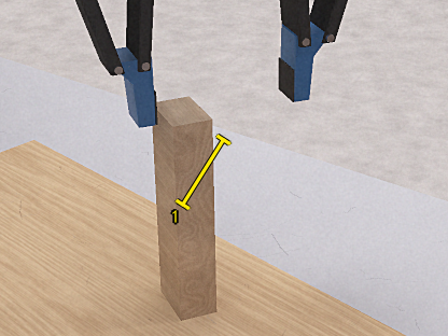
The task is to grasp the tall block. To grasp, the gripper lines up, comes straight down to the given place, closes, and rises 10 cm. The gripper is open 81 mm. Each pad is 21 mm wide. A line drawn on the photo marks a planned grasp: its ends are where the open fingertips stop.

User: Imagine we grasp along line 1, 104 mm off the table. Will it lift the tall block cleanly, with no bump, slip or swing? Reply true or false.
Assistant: false
